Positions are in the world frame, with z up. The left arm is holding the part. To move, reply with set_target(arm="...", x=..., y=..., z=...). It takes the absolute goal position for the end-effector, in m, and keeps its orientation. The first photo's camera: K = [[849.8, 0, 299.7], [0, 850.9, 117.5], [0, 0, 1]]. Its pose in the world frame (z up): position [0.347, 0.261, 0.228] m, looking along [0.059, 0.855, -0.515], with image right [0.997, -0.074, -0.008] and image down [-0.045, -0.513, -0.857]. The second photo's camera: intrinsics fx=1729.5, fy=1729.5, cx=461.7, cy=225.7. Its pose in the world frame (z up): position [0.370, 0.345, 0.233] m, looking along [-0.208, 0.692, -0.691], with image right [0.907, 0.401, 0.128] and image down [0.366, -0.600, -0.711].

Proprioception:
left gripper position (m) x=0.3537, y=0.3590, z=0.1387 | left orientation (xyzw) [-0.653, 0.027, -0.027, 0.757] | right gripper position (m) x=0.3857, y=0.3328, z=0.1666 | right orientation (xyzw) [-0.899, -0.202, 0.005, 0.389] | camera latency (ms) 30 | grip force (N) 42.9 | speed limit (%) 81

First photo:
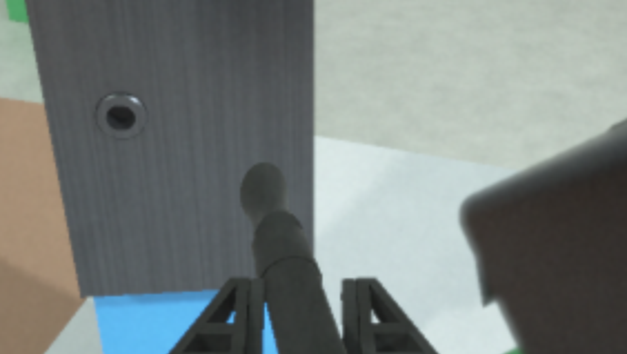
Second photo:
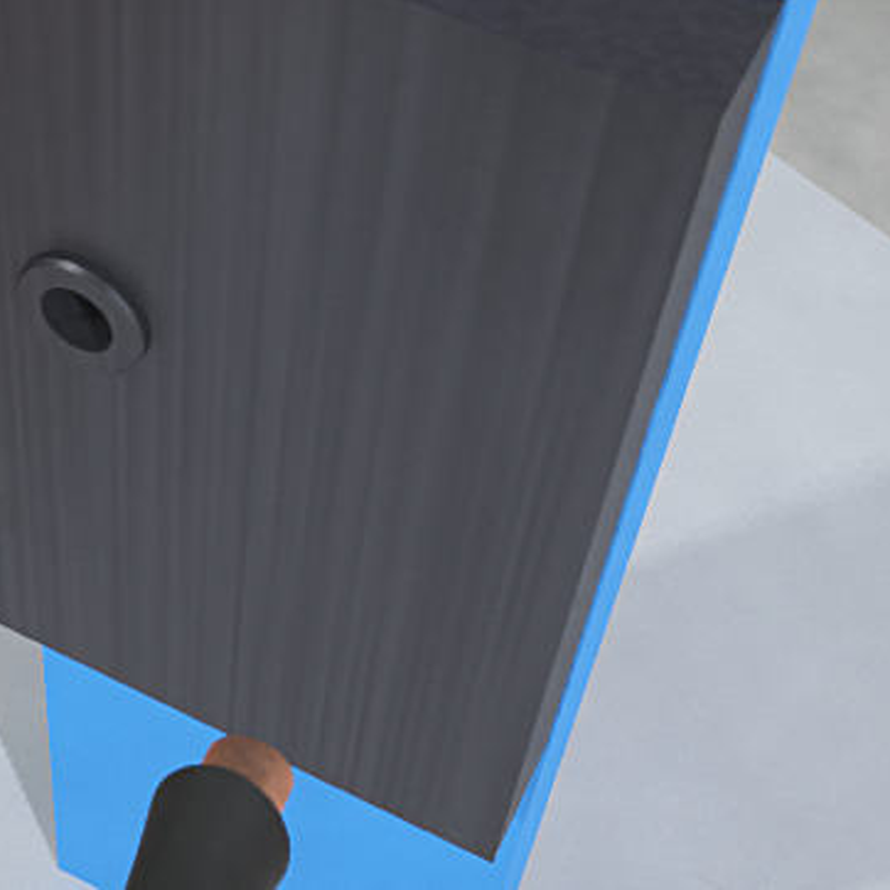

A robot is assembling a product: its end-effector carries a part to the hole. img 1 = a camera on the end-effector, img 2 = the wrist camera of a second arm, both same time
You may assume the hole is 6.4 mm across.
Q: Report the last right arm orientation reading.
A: [-0.899, -0.202, 0.005, 0.389]
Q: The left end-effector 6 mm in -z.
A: set_target(arm="left", x=0.3537, y=0.3590, z=0.1327)
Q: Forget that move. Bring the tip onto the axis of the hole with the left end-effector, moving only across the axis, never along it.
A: set_target(arm="left", x=0.3246, y=0.3590, z=0.1391)
